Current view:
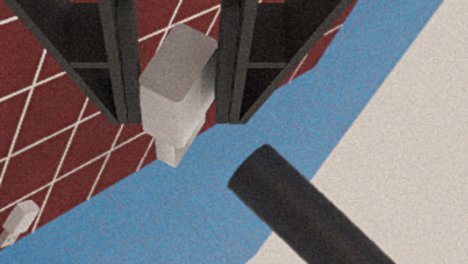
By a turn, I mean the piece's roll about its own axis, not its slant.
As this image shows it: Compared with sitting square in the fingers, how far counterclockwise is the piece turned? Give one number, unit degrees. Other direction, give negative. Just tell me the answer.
-30

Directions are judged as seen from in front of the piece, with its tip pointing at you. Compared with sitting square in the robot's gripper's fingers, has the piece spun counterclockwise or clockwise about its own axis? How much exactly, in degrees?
counterclockwise, 30°

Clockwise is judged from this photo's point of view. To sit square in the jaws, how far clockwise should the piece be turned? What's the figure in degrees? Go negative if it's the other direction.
-30

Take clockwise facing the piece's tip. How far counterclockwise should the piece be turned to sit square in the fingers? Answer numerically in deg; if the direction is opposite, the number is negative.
-30
